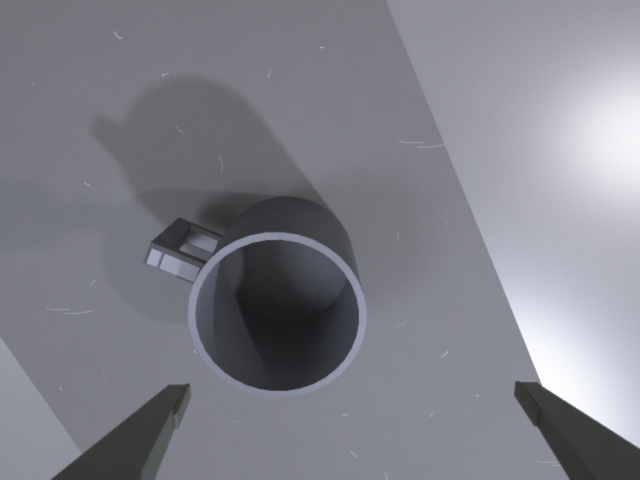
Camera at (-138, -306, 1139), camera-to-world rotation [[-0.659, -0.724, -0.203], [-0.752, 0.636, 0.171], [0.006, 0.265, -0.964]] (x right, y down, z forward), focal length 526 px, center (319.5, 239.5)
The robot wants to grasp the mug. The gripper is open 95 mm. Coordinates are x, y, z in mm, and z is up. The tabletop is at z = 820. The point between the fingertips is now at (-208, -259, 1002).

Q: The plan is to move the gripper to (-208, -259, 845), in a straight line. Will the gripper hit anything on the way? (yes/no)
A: yes

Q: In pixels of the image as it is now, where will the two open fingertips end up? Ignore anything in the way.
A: (253, 244) and (416, 243)

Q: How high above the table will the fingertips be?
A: 25 mm

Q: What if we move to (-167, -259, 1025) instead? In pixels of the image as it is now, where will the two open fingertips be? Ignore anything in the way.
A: (43, 327) and (448, 325)

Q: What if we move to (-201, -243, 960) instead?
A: (174, 341) and (428, 340)

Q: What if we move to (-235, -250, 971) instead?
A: (246, 409) and (507, 407)

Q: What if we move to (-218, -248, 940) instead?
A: (224, 341) and (453, 339)

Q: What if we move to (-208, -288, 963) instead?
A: (274, 282) and (540, 281)
